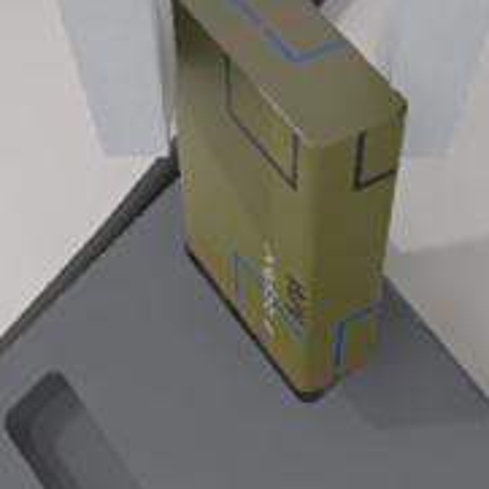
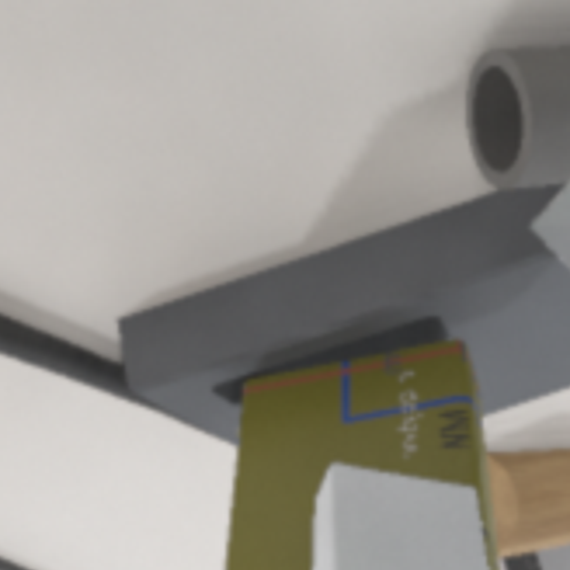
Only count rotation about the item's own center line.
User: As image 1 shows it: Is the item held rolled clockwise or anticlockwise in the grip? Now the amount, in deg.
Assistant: anticlockwise, 32°
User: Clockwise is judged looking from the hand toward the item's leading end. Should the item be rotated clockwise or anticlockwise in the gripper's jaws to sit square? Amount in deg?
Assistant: clockwise, 32°
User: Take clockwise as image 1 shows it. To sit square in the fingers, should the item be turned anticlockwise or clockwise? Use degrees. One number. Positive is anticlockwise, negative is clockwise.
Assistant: -32
